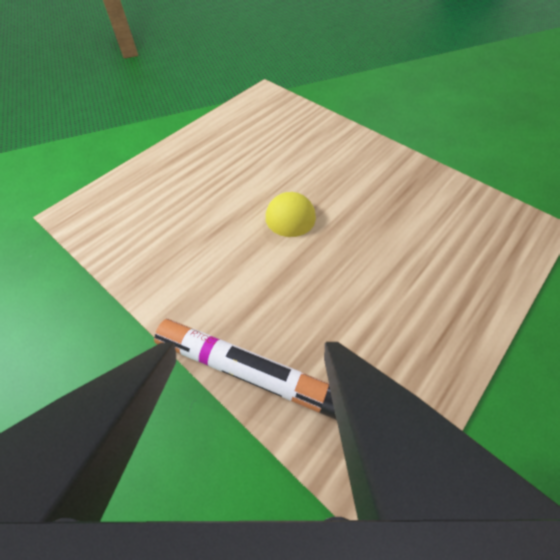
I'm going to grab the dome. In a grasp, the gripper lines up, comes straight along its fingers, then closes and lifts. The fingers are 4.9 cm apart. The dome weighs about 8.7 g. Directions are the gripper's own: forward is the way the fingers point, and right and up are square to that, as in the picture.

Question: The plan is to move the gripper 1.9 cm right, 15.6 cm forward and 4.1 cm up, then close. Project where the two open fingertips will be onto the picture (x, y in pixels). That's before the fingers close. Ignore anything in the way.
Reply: [257, 193] and [325, 192]

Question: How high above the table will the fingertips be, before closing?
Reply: 1.8 cm

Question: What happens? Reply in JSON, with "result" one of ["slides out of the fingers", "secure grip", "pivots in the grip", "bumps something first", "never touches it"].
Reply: {"result": "slides out of the fingers"}
